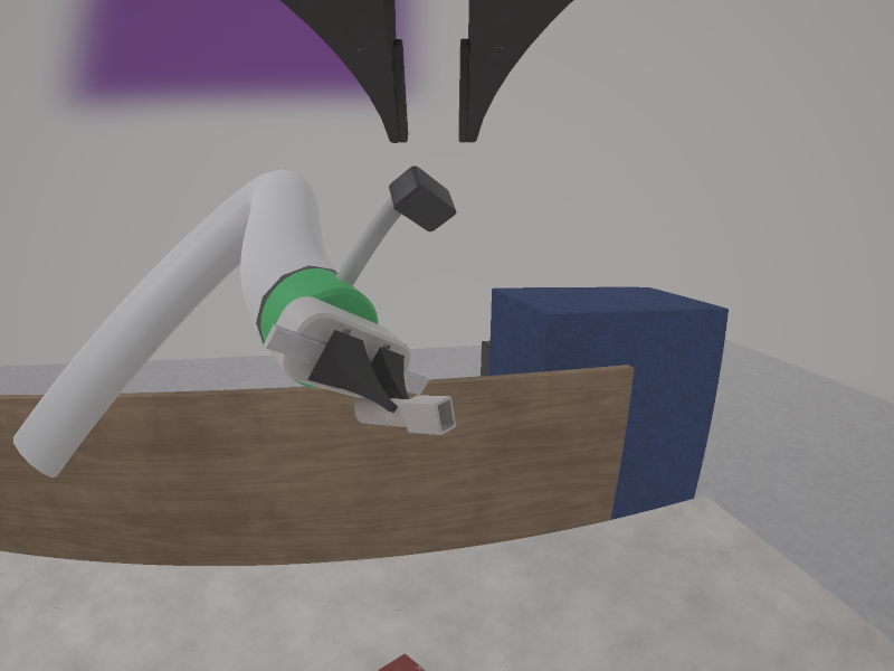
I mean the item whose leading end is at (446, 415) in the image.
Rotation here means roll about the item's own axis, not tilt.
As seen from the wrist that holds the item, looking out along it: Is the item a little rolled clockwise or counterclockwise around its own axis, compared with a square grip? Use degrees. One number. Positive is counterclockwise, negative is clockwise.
-27

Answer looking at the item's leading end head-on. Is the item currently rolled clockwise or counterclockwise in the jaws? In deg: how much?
27 degrees counterclockwise

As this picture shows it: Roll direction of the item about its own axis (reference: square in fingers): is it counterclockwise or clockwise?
Counterclockwise
